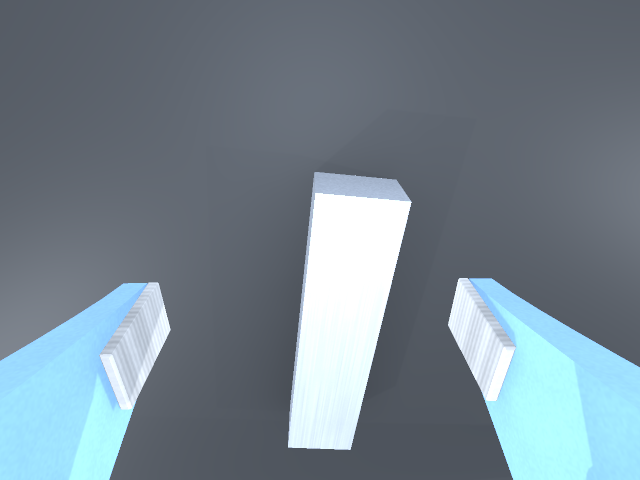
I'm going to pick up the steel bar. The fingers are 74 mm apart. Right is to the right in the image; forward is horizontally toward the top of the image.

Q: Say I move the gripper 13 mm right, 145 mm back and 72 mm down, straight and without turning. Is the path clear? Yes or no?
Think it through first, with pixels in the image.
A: Path of the gripper's tip: (310, 304) to (332, 414)
Height above the table: 95 mm to 23 mm
Nothing is in the way.
Answer: Yes
